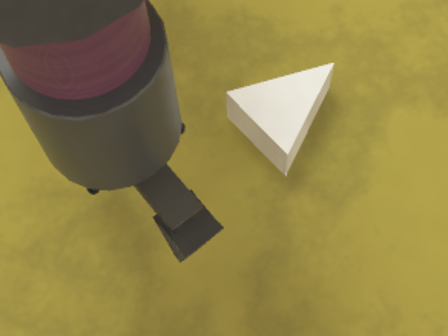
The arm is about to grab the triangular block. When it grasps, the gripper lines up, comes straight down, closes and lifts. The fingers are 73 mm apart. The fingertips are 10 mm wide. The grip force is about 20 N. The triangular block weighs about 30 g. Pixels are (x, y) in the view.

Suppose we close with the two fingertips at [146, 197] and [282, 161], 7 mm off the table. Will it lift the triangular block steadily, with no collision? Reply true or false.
false
